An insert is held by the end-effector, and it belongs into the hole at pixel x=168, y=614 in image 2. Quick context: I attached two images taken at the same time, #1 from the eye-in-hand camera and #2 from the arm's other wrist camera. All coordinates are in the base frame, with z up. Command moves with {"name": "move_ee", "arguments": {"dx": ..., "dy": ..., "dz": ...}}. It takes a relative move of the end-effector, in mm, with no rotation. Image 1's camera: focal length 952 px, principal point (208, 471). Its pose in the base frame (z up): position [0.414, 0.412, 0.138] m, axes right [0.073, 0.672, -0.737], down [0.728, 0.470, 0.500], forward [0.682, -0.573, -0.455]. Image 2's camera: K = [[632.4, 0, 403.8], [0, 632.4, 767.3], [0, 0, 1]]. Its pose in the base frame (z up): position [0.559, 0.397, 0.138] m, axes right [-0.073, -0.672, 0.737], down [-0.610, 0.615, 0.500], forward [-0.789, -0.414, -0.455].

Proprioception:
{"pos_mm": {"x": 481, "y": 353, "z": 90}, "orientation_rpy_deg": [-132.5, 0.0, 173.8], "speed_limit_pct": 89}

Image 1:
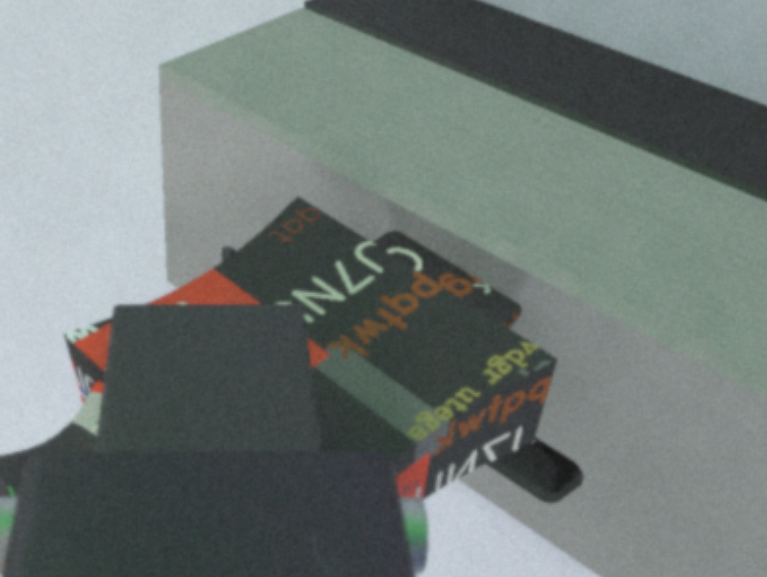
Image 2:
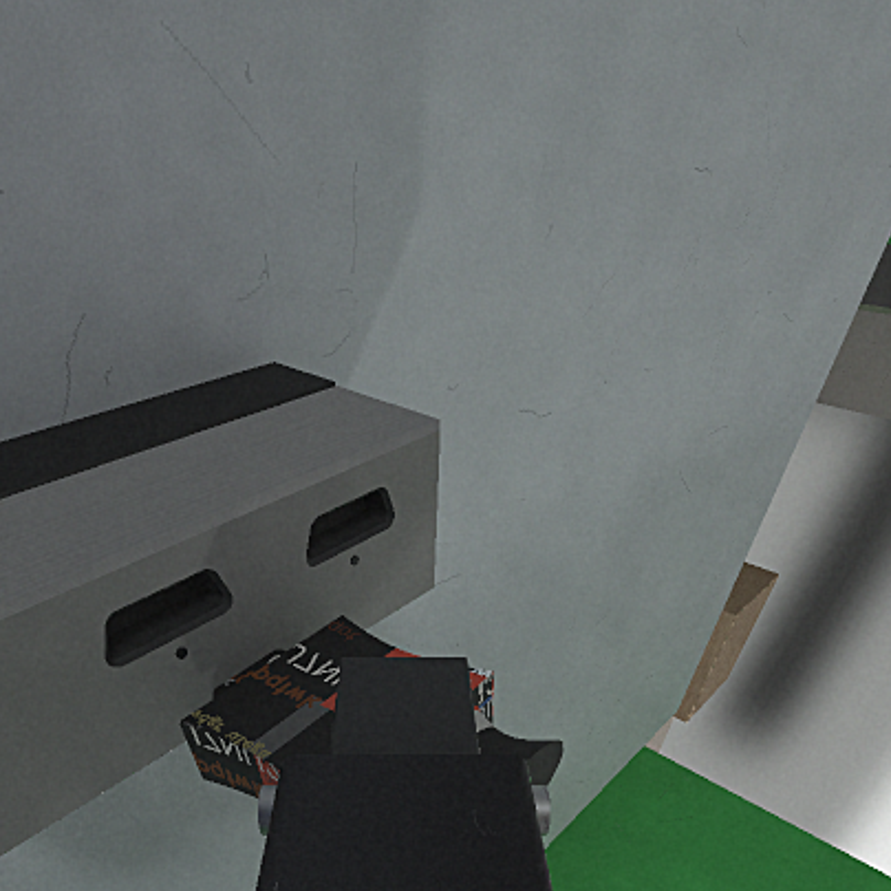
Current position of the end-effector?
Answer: {"x": 481, "y": 353, "z": 90}
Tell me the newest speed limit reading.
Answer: 89%
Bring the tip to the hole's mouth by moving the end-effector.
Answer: {"name": "move_ee", "arguments": {"dx": 20, "dy": 9, "dz": -1}}
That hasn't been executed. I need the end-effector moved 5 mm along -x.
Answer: {"name": "move_ee", "arguments": {"dx": -5, "dy": 0, "dz": 0}}
